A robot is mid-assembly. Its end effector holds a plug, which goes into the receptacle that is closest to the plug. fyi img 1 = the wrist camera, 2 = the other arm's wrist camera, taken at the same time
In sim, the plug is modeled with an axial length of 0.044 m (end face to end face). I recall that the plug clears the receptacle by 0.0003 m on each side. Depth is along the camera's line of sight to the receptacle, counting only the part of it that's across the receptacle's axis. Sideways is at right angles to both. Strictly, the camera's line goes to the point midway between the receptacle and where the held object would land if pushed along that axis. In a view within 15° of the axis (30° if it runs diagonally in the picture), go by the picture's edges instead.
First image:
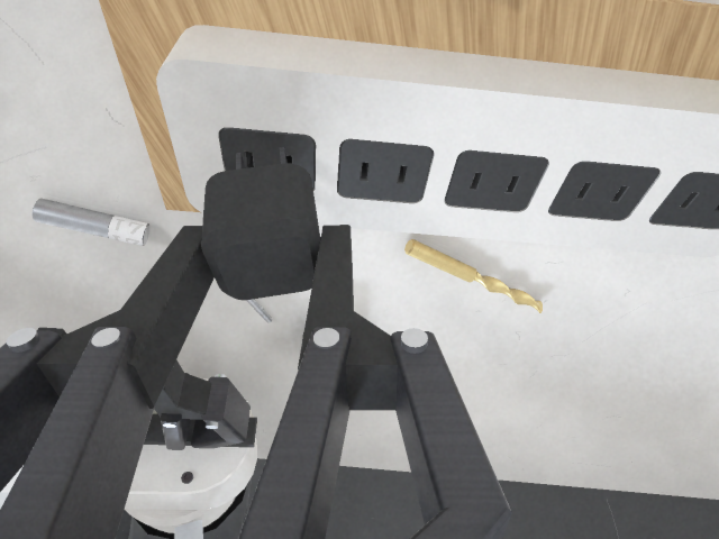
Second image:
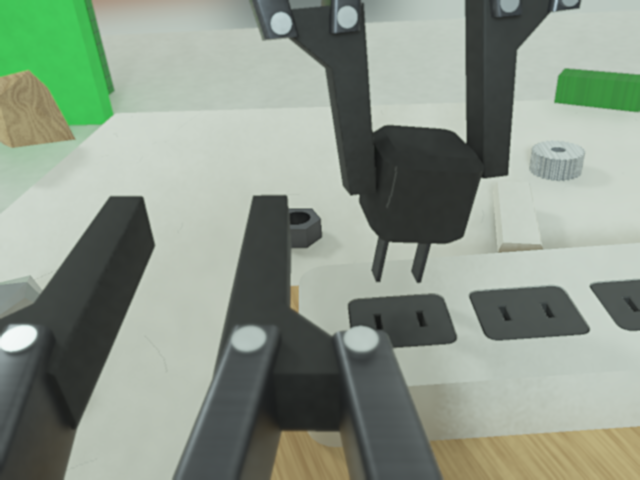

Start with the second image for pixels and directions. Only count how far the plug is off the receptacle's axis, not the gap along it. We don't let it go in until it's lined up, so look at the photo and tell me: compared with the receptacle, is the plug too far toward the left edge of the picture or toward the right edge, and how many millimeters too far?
Toward the left edge, 1.4 mm
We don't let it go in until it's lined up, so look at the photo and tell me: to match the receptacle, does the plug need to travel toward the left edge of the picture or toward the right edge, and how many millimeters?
Toward the right edge, 1.4 mm
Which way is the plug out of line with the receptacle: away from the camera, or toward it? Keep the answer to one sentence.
It is out of line away from the camera.
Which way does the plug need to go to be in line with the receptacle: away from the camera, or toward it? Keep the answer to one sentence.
It needs to go toward the camera.
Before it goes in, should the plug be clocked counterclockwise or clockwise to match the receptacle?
clockwise
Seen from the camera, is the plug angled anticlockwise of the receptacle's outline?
Yes
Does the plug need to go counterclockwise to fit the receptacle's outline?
No
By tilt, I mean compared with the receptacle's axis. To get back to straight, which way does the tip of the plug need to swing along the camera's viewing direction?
Away from the camera
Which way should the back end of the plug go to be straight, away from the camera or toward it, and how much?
Toward the camera, 2.0 degrees.
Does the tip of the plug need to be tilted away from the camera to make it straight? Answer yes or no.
yes
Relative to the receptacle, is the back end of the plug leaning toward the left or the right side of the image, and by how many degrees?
Toward the right side, 10.8 degrees
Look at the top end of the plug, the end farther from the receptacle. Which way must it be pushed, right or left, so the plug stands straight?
Left
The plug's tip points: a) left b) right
a
